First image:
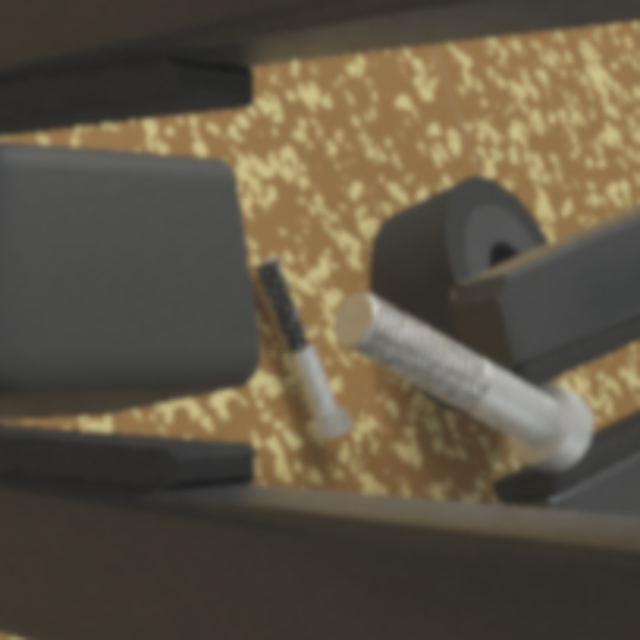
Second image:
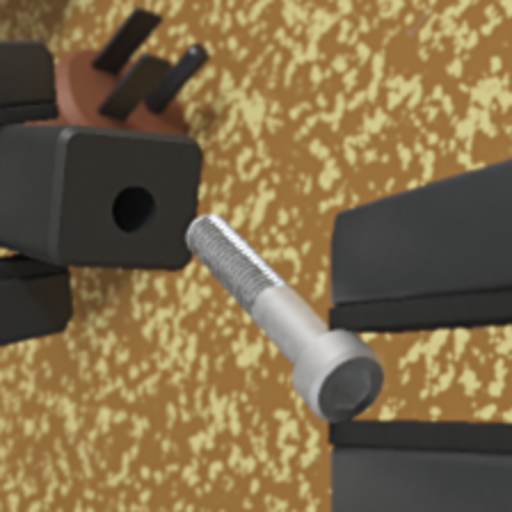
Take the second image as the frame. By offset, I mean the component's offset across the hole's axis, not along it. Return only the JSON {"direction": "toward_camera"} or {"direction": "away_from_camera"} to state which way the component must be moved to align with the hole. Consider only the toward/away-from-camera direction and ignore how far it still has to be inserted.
{"direction": "away_from_camera"}
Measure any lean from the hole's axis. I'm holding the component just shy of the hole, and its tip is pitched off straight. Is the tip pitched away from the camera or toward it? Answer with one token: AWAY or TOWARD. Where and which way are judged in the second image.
TOWARD
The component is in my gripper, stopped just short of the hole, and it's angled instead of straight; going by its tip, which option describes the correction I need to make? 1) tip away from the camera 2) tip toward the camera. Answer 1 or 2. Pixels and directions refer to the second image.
1
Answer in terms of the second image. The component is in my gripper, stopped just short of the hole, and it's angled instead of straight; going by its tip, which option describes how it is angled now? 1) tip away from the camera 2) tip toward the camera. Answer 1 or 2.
2
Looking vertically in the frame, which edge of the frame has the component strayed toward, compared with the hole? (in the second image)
The bottom edge
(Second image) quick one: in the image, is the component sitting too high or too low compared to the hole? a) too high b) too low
b
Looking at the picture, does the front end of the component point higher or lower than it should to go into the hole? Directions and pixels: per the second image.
higher
